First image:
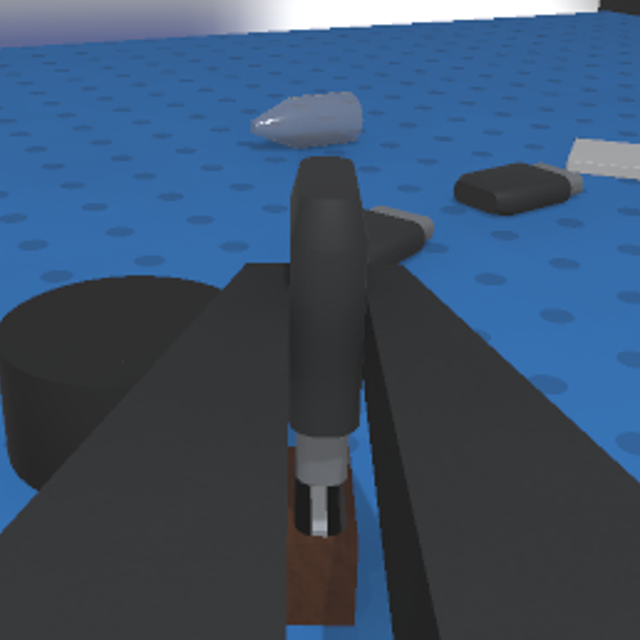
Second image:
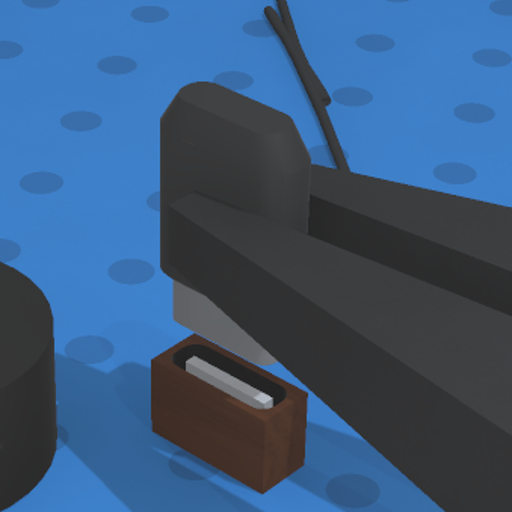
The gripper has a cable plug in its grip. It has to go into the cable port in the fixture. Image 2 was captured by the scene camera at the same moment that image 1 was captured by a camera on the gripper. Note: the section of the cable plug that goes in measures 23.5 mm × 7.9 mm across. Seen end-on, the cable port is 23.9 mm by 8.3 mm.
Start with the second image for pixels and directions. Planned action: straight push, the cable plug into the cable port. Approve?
Yes. It's lined up and straight, so push it straight in.
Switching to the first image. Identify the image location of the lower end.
(320, 444)
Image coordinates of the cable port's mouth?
(319, 491)
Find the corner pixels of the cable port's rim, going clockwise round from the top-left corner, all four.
(294, 451), (340, 451), (347, 536), (294, 536)
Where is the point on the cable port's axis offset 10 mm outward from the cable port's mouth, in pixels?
(320, 439)
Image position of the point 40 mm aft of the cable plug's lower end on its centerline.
(327, 212)
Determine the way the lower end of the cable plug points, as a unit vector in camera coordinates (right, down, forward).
[-0.02, 0.92, 0.39]
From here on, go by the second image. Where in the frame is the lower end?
(229, 334)
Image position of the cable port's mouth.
(228, 375)
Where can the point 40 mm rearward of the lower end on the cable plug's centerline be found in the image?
(234, 136)
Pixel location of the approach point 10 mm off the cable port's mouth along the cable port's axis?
(229, 329)
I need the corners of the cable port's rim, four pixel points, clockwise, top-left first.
(164, 359), (195, 340), (294, 392), (264, 413)
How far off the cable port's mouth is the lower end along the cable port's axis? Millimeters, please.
9.0 mm
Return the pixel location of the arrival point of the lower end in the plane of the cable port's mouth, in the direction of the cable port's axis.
(228, 375)
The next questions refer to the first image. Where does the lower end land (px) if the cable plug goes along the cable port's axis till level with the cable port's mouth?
(318, 491)
